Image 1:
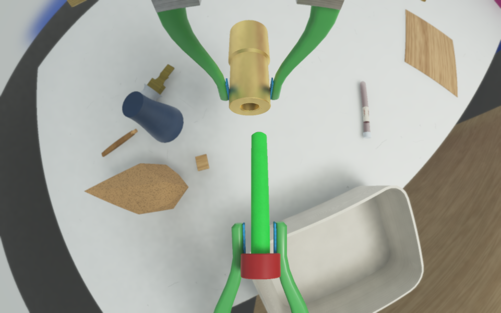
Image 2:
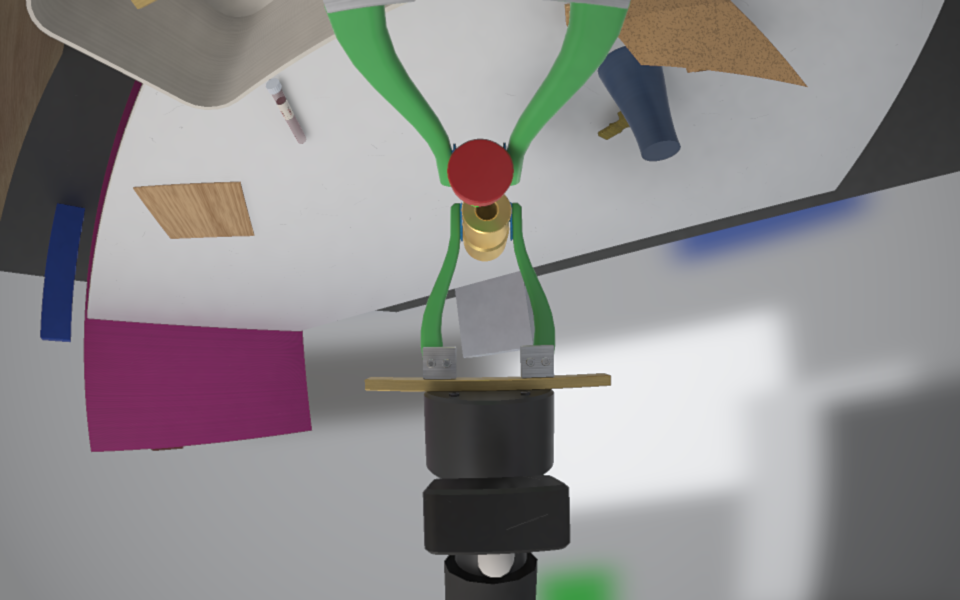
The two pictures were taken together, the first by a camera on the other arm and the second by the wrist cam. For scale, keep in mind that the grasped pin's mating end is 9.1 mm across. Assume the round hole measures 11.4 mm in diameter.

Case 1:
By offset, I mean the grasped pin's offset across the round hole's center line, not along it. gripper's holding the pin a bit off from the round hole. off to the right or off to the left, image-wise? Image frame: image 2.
to the left
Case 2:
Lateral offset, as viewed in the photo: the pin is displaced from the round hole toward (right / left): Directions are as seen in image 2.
Left
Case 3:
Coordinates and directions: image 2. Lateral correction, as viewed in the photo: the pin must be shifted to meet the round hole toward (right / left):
Right
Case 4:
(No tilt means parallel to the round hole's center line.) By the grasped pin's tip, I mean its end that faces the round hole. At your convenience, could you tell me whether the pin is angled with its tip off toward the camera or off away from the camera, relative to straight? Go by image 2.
Away
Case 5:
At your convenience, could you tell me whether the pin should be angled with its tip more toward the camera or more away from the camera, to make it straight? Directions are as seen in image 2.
Toward
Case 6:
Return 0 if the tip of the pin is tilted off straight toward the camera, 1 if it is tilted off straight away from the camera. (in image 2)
1
